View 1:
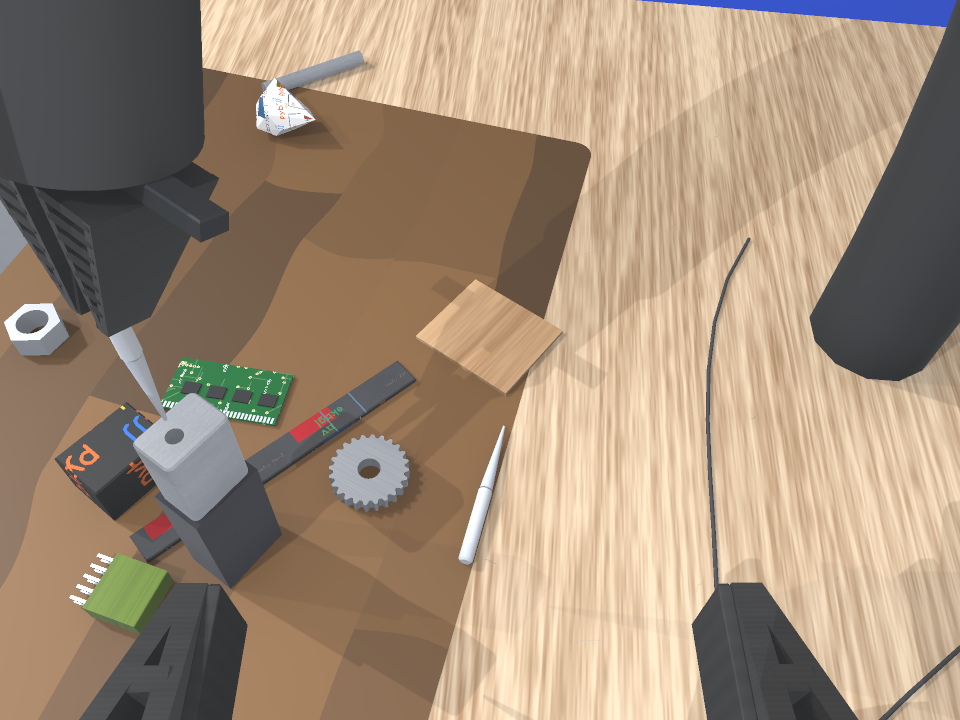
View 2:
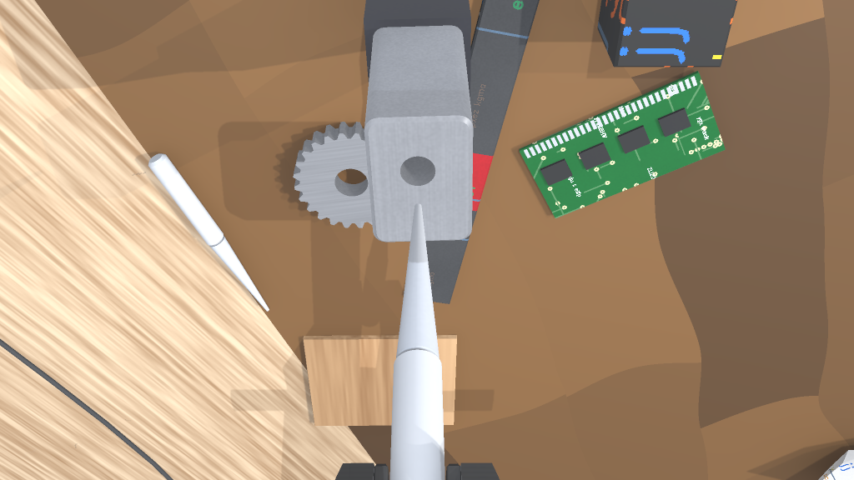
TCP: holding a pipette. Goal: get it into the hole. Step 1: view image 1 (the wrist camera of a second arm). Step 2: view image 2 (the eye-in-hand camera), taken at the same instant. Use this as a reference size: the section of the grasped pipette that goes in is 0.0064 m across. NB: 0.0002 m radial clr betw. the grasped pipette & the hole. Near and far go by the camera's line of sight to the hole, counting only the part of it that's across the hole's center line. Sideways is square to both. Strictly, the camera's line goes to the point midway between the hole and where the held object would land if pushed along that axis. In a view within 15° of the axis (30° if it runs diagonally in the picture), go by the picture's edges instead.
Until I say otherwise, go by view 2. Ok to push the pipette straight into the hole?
Yes. It's lined up and straight, so guide it straight in.
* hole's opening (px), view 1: (174, 436)
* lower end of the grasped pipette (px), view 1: (165, 419)
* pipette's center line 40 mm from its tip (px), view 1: (130, 350)
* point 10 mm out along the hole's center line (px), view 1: (166, 421)
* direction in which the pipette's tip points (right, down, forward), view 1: [-0.04, 0.59, 0.80]
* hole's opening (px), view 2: (417, 171)
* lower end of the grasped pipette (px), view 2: (418, 206)
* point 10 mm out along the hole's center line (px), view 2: (418, 201)
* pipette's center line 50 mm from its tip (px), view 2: (417, 427)
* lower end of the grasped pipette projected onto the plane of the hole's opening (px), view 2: (417, 171)
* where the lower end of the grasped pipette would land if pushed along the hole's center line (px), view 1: (174, 436)
